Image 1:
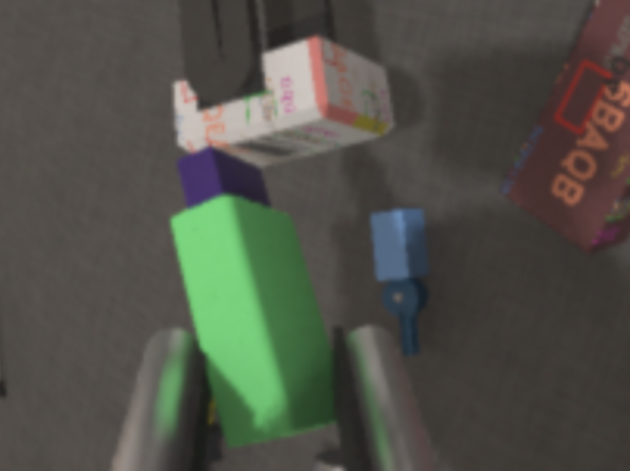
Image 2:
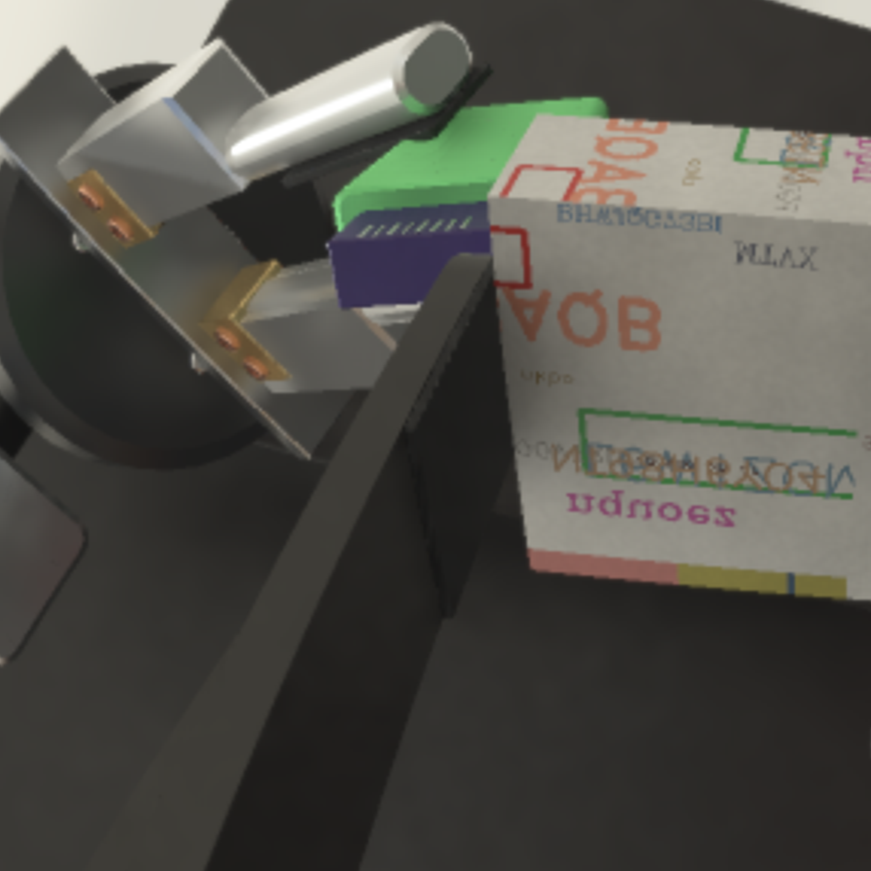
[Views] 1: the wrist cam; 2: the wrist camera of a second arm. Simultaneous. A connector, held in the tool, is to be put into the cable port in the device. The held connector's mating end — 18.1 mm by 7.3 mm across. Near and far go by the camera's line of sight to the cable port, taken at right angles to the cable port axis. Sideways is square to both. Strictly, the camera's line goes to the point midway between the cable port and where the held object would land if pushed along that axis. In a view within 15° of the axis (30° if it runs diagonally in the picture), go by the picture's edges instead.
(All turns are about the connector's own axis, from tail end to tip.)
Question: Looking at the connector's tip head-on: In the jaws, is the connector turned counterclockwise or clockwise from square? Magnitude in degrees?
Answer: 29° clockwise
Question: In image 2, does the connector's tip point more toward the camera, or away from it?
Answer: toward
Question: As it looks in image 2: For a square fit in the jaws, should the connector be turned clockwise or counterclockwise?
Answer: counterclockwise
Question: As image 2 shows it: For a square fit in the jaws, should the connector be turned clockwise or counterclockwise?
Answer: counterclockwise
